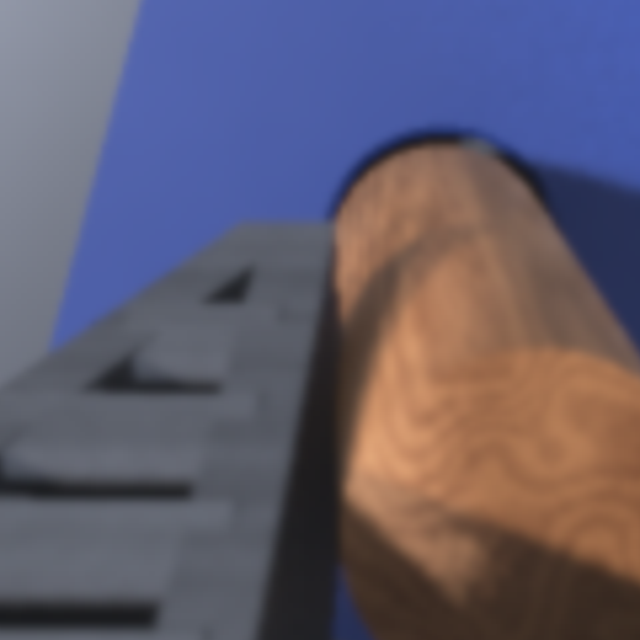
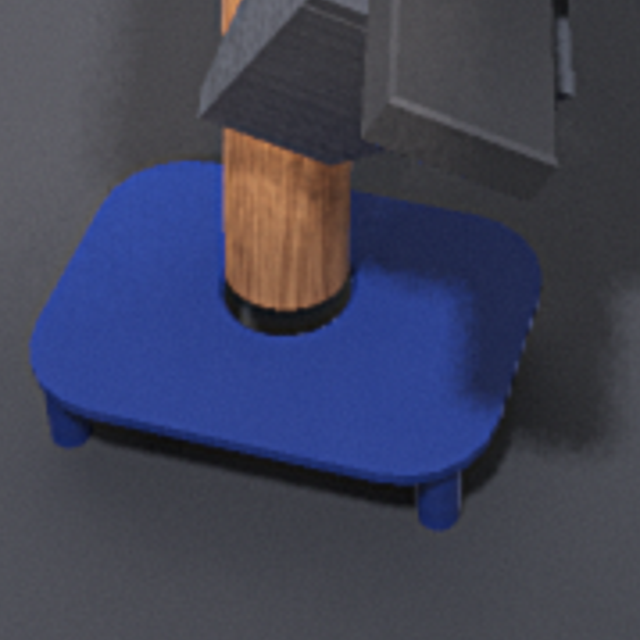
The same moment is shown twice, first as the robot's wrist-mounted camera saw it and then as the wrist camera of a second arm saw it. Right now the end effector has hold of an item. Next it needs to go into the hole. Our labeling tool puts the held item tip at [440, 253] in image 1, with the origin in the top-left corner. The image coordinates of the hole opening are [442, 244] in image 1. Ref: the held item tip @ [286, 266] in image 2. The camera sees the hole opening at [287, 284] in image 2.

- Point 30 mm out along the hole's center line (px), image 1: [443, 347]
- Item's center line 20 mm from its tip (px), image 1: [466, 333]
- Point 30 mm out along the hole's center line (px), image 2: [277, 101]
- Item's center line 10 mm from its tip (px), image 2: [287, 203]
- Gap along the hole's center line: 3.3 mm
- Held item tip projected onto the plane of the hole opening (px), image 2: [287, 285]
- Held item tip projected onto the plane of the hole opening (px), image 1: [440, 244]
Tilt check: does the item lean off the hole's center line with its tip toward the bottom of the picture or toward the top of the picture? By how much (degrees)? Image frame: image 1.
3° up
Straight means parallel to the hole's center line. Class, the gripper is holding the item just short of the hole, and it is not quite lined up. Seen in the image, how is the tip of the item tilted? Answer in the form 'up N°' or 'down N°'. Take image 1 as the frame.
up 3°
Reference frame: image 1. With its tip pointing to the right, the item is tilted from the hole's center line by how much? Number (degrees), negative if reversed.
-4
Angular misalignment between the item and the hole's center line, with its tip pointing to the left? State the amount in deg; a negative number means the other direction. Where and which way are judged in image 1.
4
